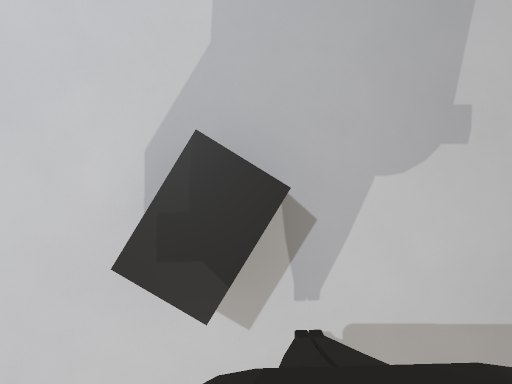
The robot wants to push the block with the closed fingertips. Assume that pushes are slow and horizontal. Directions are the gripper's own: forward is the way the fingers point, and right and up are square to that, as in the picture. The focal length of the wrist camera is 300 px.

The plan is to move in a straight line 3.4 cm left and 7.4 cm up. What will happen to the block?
It slides, and turns counterclockwise by about 35° (seen from above).
